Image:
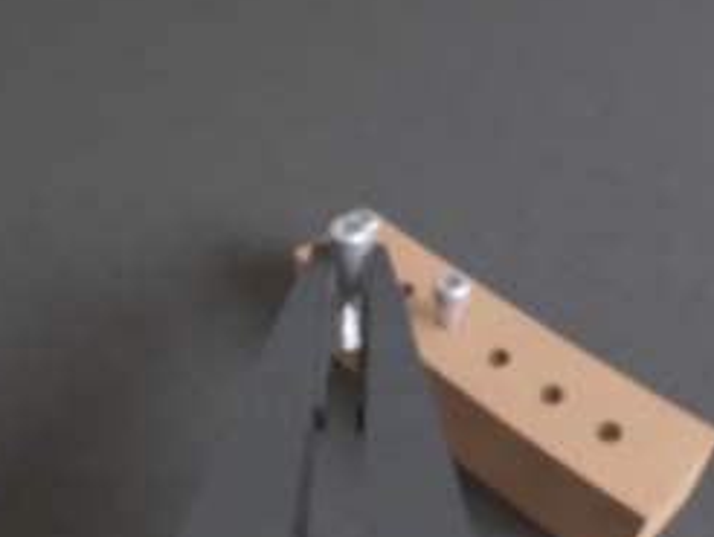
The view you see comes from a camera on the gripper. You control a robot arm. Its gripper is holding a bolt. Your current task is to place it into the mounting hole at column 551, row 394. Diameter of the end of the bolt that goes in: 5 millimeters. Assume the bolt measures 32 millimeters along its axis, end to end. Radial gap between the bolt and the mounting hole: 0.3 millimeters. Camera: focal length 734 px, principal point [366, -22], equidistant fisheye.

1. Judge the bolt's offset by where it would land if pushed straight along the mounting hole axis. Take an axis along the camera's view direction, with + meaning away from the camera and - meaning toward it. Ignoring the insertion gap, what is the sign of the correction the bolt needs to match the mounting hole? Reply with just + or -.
-
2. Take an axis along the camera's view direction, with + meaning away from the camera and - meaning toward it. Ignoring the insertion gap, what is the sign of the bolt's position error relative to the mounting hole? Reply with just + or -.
+
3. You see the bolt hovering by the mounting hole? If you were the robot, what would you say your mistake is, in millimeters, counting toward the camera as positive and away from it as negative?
-11.1 mm
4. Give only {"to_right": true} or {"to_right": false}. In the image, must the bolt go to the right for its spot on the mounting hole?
{"to_right": true}
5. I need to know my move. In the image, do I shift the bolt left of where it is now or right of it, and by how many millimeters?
Right of it, 42.5 mm
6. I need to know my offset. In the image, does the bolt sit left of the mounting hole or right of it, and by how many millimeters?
Left of it, 42.5 mm
